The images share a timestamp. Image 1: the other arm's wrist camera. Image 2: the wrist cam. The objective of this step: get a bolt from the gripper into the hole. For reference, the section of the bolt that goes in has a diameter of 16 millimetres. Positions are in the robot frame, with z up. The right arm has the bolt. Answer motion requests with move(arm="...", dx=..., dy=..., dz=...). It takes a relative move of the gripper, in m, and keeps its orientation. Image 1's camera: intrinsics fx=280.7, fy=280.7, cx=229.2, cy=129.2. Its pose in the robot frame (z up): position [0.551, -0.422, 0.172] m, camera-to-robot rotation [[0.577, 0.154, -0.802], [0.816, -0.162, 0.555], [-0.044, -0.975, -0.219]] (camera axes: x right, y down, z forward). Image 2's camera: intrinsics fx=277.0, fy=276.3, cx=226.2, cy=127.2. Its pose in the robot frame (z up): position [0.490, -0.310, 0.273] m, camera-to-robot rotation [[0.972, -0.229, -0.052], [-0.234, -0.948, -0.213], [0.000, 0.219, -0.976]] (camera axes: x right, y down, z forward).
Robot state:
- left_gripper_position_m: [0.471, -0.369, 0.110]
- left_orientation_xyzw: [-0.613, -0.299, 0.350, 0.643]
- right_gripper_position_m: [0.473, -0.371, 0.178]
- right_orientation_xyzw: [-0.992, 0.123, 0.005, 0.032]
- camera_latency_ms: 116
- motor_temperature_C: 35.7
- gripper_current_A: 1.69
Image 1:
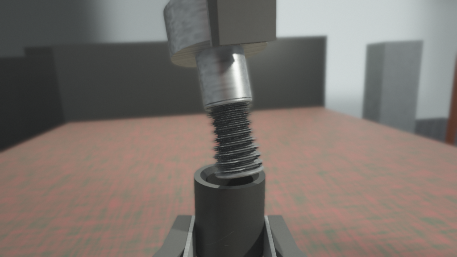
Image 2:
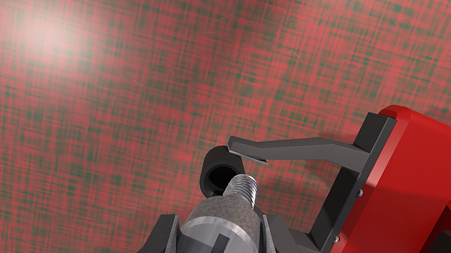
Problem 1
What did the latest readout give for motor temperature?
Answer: 35.7 C

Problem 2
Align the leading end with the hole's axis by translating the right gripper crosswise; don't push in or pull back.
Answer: move(arm="right", dx=-0.010, dy=0.003, dz=0.000)
